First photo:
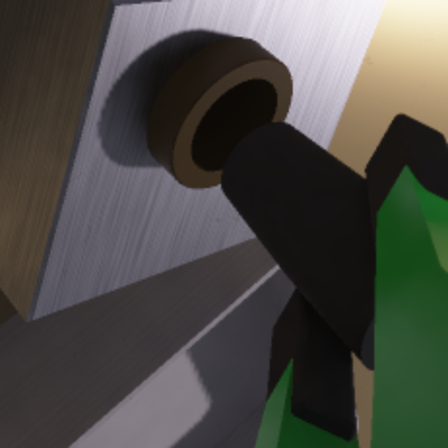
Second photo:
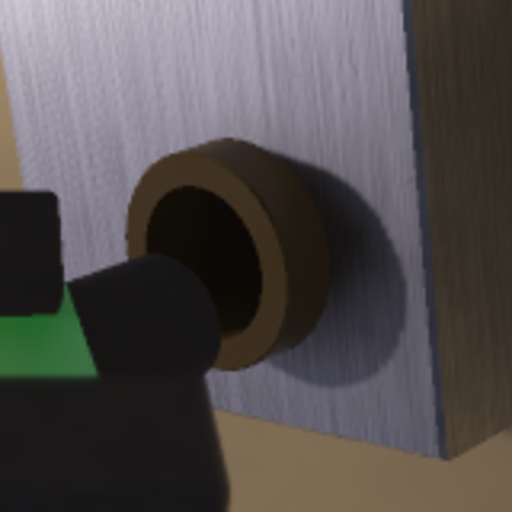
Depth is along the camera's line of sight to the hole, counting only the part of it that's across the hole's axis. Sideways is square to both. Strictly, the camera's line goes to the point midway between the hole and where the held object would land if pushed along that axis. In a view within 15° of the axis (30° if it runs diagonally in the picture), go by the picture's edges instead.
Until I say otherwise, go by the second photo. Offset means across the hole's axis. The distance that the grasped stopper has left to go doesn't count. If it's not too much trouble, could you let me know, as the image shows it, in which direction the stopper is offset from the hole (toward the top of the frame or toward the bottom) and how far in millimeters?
Toward the bottom of the frame, 4.4 mm
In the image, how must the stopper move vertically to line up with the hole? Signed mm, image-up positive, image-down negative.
+4.4 mm
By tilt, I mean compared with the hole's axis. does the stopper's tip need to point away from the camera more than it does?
no
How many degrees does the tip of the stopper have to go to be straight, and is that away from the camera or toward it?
5°, toward the camera
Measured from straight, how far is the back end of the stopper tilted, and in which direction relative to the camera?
5°, toward the camera
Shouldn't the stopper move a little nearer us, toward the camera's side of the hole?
No
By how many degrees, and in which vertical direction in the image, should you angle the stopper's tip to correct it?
4° down
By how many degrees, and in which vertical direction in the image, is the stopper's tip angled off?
4° up
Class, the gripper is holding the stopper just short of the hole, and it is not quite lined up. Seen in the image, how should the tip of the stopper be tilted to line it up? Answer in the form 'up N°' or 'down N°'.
down 4°
